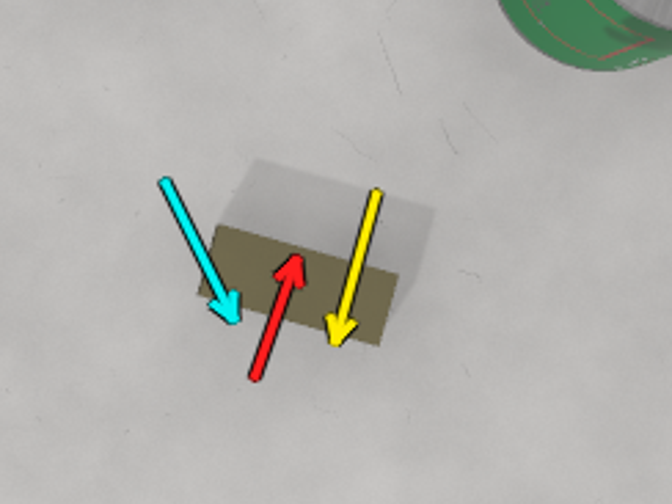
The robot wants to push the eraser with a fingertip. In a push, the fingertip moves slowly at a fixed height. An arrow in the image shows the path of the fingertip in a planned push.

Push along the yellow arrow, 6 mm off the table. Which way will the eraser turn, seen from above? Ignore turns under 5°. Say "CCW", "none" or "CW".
CW
